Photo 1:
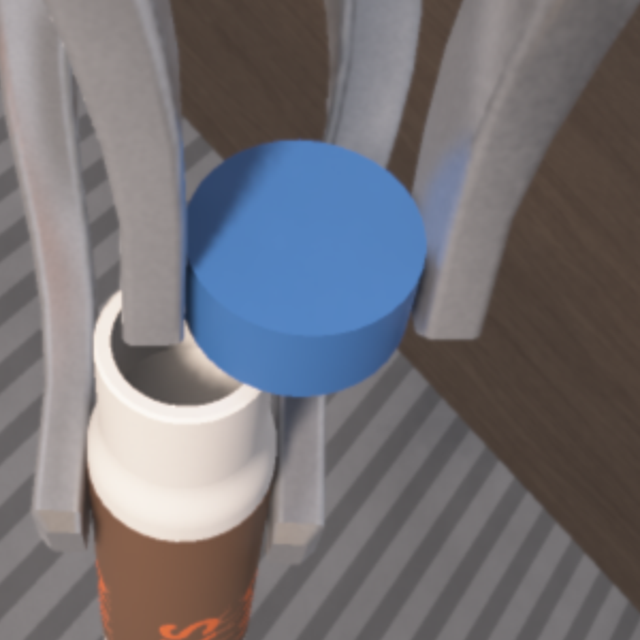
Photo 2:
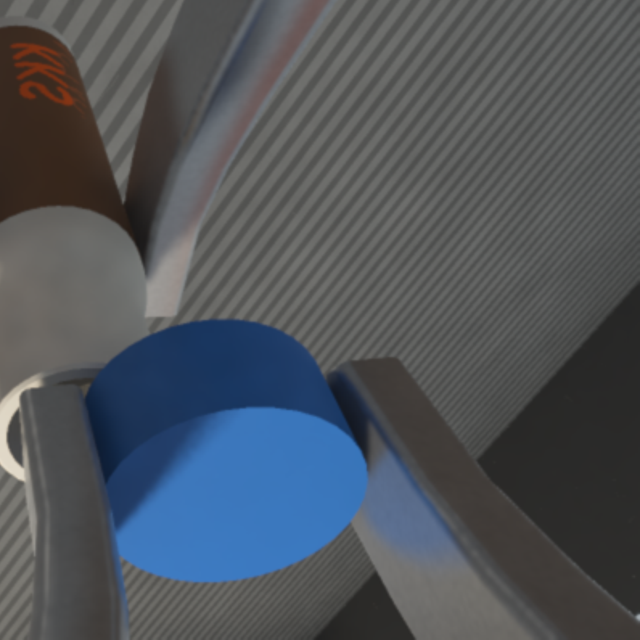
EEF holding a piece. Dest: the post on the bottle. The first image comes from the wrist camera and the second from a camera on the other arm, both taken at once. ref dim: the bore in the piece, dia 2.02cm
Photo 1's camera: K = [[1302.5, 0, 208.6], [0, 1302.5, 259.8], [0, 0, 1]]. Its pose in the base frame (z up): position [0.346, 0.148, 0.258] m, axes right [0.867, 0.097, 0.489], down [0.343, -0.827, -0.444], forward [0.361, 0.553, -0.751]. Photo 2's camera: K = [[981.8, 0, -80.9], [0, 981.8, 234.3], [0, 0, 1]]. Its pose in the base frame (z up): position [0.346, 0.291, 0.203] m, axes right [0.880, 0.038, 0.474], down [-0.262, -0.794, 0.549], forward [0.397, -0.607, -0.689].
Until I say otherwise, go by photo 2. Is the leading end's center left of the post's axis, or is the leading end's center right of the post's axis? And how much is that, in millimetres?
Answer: 11.9 mm right

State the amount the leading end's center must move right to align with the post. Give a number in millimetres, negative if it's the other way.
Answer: -11.9

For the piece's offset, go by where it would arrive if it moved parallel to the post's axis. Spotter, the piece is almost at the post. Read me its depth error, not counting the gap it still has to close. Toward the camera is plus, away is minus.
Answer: +1.4 mm

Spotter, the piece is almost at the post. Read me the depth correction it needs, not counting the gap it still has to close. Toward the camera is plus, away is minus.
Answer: -1.4 mm
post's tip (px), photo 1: x=185, y=340
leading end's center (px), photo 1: x=294, y=299
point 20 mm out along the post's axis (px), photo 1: x=190, y=222
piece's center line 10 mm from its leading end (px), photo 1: x=303, y=242
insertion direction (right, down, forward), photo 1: [-0.04, 0.58, 0.81]
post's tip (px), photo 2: x=82, y=433
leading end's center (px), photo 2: x=199, y=408
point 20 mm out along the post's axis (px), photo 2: x=116, y=606
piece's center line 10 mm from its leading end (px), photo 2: x=227, y=488
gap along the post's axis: 1.5 mm
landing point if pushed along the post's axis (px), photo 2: x=196, y=397
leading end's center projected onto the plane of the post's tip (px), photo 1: x=293, y=307
